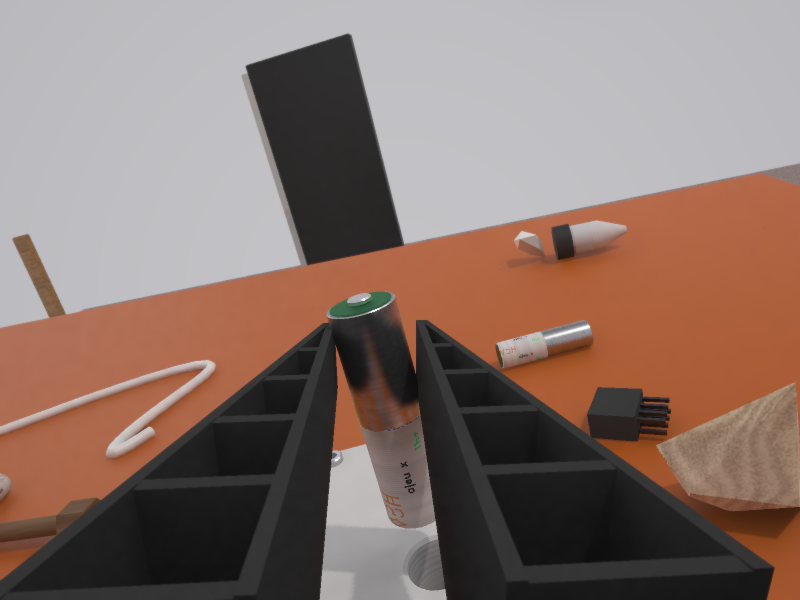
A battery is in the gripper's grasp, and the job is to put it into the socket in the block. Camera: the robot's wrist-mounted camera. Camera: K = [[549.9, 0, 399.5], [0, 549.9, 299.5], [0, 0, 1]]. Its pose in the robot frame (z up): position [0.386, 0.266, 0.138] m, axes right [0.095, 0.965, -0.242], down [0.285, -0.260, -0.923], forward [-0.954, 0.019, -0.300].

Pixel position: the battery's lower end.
(418, 507)
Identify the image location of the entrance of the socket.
(438, 560)
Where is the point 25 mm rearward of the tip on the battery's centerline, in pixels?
(391, 411)
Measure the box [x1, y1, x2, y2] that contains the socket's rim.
[406, 536, 470, 587]
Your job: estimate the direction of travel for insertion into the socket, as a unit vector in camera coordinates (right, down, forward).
[0.24, 0.92, 0.30]
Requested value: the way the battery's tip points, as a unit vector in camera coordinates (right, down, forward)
[0.24, 0.93, 0.28]
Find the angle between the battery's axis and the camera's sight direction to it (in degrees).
53
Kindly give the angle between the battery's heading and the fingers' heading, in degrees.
92
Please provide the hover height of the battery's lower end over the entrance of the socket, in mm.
13.1
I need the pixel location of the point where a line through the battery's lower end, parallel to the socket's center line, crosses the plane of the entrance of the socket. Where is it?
(431, 552)
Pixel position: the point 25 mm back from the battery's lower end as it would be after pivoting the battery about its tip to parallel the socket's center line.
(391, 412)
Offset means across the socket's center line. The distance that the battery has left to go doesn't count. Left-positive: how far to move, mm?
-1.0 mm
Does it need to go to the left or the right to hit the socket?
right
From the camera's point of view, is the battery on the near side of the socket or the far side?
The far side.
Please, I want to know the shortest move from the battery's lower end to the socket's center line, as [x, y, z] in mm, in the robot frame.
[2.9, 1.2, 0.0]
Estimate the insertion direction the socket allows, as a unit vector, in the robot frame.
[0.00, 0.00, -1.00]
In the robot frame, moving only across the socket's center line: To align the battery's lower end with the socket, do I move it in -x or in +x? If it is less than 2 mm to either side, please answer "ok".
+x
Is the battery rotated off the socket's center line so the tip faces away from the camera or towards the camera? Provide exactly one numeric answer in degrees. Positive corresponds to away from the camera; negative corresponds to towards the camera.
-1
